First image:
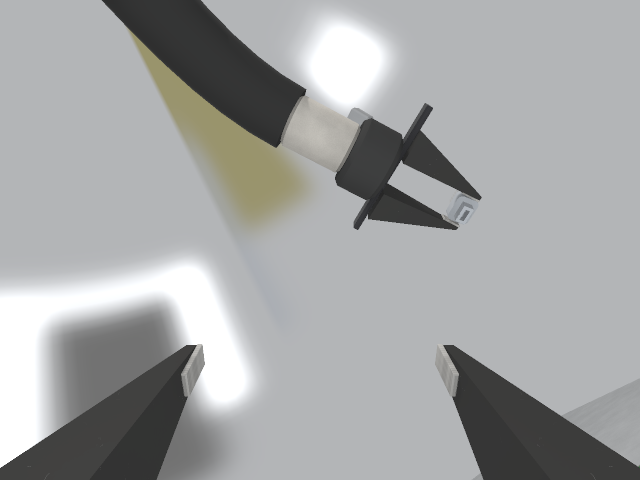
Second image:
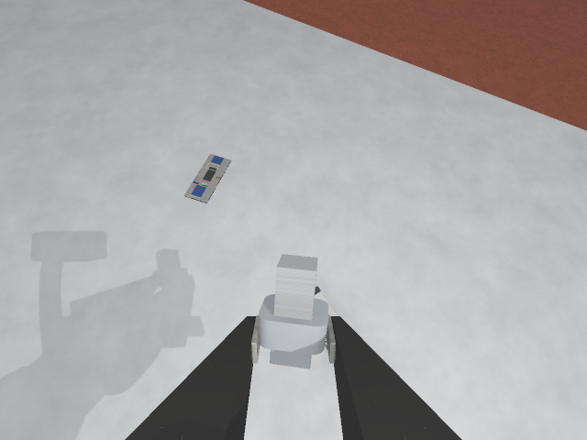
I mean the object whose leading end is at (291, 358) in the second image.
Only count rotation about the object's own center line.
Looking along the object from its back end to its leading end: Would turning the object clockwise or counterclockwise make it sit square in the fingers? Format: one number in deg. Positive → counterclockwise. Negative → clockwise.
7

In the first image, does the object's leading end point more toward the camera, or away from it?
Toward
